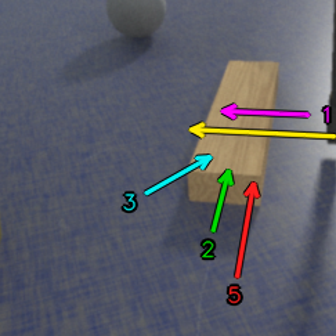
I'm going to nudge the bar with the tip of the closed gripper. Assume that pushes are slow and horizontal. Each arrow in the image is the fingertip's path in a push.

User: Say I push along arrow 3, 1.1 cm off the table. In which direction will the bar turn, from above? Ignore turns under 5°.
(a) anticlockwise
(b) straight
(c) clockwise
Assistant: a
